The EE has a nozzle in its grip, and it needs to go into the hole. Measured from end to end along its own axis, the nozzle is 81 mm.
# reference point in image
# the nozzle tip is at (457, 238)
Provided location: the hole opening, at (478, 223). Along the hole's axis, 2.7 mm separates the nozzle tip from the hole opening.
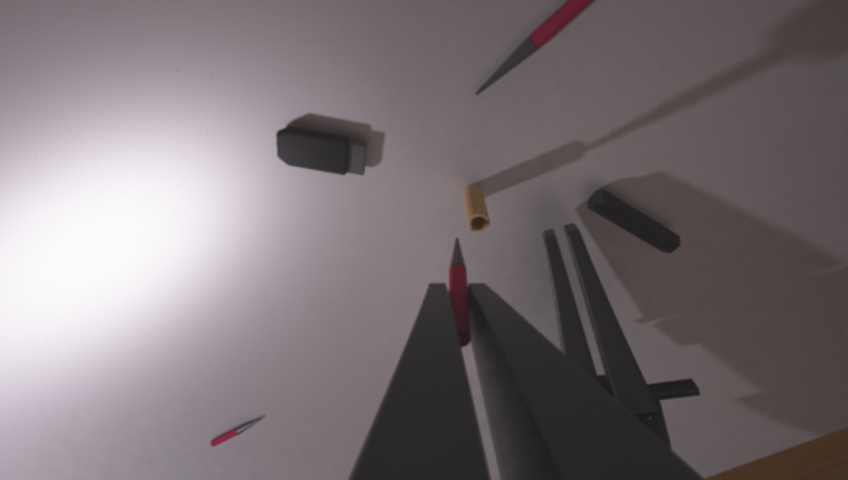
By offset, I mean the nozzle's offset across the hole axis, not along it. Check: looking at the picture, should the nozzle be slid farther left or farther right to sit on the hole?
Farther right
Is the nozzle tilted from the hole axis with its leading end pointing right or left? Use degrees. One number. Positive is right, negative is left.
1
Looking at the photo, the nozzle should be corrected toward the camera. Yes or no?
Yes
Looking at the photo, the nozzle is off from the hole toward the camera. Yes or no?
No
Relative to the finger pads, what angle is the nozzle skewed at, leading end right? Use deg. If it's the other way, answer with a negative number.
4
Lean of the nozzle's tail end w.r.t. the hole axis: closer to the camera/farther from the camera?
closer
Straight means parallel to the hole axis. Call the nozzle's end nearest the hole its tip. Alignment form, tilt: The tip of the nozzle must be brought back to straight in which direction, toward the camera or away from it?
The tip must be brought back 9° toward the camera.
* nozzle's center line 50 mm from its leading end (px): (458, 289)
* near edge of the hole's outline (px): (478, 216)
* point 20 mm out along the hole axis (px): (482, 244)
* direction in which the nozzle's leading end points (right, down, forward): [0.07, -0.42, 0.90]
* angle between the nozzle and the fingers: 13°
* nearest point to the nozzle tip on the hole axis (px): (479, 225)
